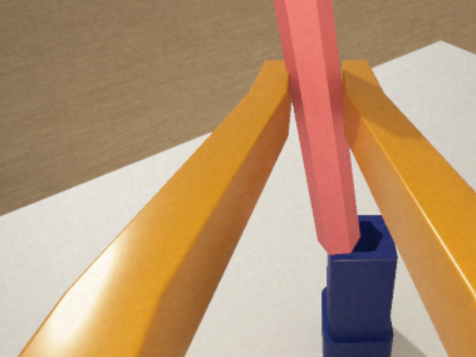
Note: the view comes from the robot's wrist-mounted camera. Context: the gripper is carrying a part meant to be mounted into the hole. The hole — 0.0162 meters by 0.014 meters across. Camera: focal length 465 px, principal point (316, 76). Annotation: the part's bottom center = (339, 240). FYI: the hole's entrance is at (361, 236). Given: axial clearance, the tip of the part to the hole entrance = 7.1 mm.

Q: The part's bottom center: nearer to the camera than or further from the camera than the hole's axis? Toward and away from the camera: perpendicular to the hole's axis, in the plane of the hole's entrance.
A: Nearer
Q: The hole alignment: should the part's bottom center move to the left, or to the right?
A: Right
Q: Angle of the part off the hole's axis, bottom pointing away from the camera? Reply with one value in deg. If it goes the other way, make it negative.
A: 1
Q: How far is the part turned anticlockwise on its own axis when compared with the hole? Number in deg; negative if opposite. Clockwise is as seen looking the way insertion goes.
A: -2
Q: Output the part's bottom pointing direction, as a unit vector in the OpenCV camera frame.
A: [0.13, 0.87, 0.48]
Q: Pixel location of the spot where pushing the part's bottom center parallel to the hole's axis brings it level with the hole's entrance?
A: (338, 254)
